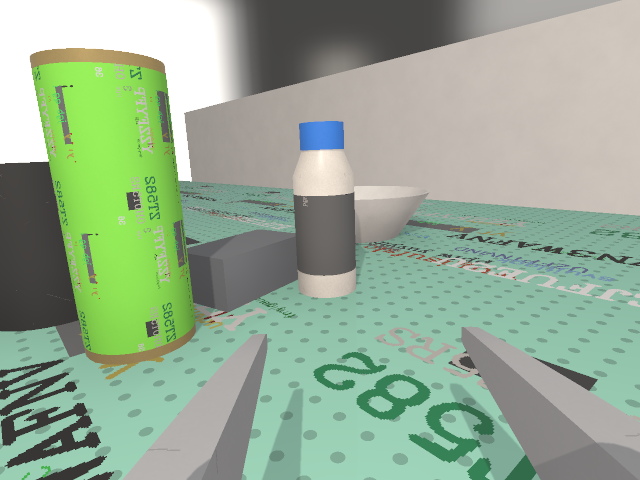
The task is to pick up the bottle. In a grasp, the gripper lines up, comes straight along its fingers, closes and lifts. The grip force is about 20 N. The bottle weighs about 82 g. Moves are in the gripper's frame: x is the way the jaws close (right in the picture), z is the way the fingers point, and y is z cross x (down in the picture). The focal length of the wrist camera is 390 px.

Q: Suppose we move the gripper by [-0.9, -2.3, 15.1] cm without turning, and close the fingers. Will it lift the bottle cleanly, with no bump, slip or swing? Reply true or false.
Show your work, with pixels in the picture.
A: Open fingertips: [281, 197] and [365, 194]
Their height above the table: 6.4 cm
Way in: clear.
The fingers overlap it by 1.6 cm from their tips.
Width at the pads: 3.8 cm
Once gripped, the pads press on it about 10° from head-on.
Weight: about 82 g
Center of mass: [324, 217]
The pads can hold that.
Answer: true
